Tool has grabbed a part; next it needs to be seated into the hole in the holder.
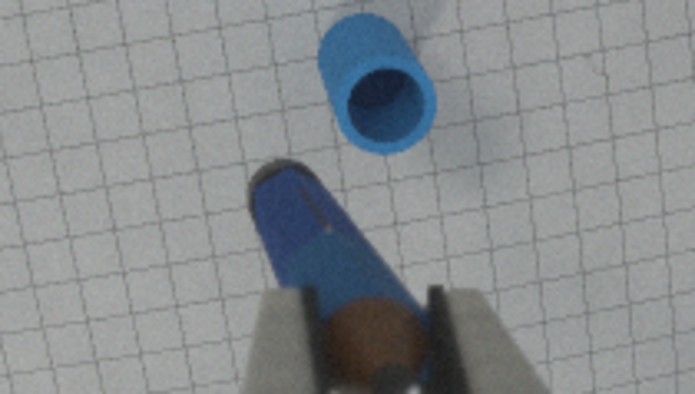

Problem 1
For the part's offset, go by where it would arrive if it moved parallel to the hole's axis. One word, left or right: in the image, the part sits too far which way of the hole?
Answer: left
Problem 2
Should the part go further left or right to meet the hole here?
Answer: right
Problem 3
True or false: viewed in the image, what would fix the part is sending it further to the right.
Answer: True
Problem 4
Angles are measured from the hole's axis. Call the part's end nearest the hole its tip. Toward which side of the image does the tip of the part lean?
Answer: Left
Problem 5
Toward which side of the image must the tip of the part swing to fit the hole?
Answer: Right
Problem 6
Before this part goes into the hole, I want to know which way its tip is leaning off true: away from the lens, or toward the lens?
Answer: Away from the lens
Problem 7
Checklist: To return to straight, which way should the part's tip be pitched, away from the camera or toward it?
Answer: The tip should be pitched 9.9° toward the camera.
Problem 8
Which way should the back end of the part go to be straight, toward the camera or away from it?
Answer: Away from the camera, by 9.9°.
